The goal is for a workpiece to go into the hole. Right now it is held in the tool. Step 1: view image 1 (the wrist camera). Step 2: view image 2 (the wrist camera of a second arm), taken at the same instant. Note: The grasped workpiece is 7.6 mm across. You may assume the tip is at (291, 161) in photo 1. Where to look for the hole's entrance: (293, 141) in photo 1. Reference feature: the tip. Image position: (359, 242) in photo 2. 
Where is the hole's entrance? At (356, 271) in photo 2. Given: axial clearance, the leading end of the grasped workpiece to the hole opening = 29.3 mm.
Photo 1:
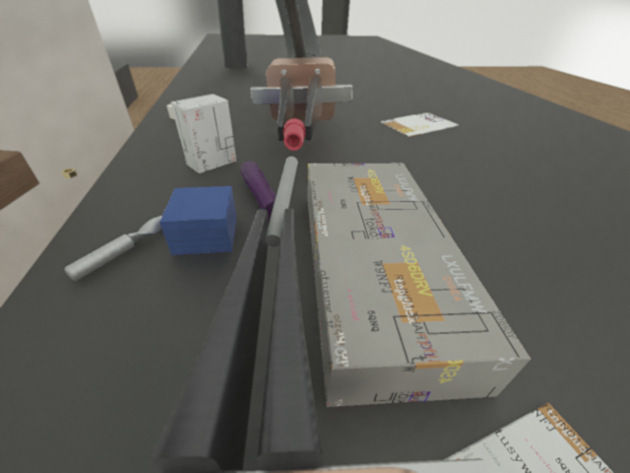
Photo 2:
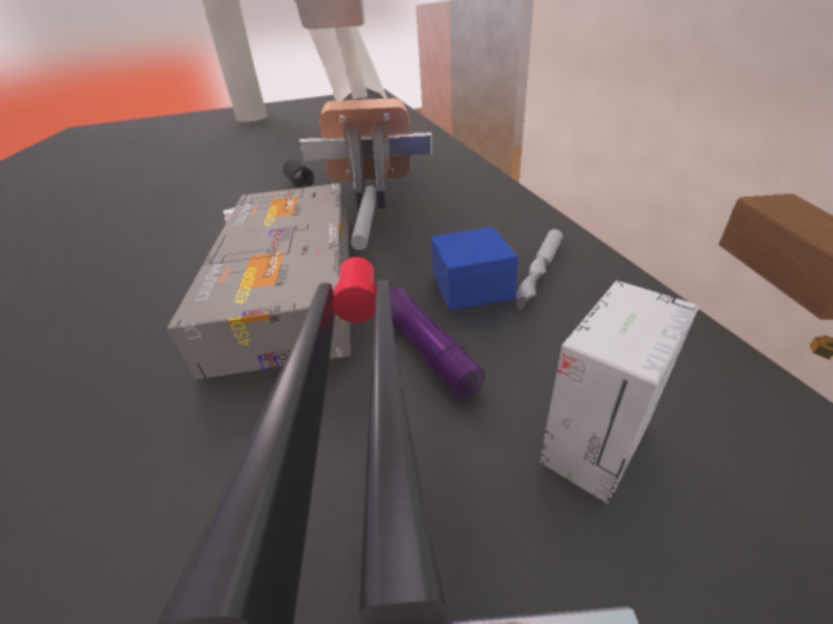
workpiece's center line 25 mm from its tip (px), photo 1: (286, 182)
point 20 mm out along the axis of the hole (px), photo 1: (292, 153)
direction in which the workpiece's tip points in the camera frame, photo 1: [0.06, -0.66, 0.74]
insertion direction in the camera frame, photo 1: [-0.01, -0.63, 0.78]
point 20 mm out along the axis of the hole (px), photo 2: (358, 248)
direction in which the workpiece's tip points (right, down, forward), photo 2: [0.02, 0.56, -0.83]
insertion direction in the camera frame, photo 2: [0.09, 0.60, -0.80]
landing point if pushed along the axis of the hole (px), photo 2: (357, 275)
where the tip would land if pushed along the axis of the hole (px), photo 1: (293, 144)
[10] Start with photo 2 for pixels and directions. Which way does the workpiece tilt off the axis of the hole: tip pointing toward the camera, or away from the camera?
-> toward
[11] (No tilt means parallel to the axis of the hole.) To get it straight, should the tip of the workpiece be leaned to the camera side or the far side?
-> Lean it 2° to the far side.
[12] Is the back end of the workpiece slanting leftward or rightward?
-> It slants rightward.
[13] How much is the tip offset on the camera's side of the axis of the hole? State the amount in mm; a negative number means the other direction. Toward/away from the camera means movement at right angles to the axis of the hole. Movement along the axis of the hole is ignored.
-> -2
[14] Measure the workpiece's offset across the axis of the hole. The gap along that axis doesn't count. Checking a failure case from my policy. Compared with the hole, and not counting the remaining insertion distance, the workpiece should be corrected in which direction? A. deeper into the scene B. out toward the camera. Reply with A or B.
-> B
